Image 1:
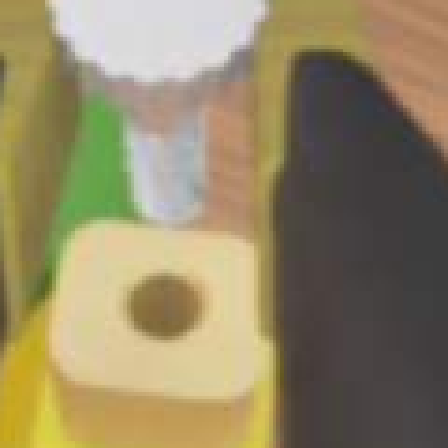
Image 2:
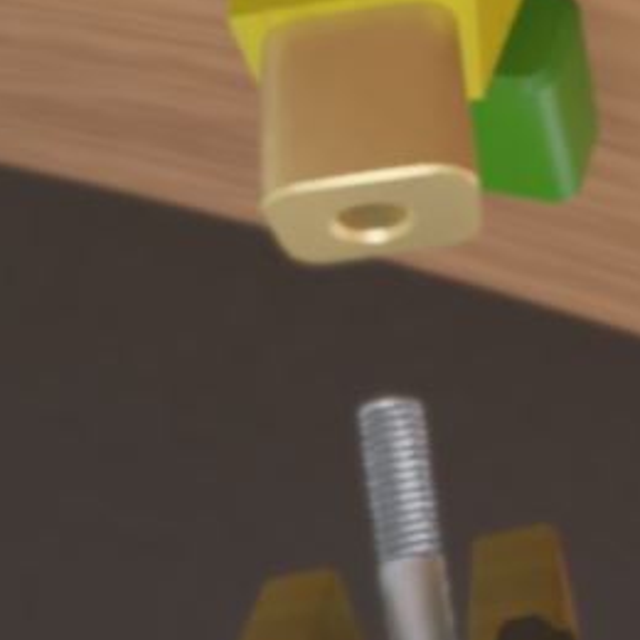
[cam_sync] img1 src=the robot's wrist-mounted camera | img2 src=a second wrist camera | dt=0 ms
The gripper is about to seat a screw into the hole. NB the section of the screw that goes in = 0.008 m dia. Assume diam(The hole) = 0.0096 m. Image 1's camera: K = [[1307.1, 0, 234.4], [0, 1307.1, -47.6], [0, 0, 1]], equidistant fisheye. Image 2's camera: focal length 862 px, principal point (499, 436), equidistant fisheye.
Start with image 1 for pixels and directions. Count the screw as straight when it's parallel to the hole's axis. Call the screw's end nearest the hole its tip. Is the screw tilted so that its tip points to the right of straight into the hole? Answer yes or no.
yes
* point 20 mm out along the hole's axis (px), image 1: (167, 225)
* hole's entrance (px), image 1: (164, 301)
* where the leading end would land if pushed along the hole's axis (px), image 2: (375, 226)
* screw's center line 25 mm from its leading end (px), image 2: (417, 609)
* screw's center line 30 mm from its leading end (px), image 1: (160, 42)
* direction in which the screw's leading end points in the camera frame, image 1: [-0.02, 0.63, 0.78]
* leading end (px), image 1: (168, 195)

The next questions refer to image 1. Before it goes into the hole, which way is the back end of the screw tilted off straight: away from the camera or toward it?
The back end is tilted 3° toward the camera.

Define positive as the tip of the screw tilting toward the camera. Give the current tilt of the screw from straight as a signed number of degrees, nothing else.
-3
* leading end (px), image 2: (390, 408)
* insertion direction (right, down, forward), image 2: [-0.12, -0.98, 0.19]
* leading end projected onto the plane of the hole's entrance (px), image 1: (164, 294)
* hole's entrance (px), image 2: (372, 223)

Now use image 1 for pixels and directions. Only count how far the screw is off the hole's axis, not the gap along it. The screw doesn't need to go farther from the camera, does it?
No, it doesn't.

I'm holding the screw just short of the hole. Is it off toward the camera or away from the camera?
It's off away from the camera.
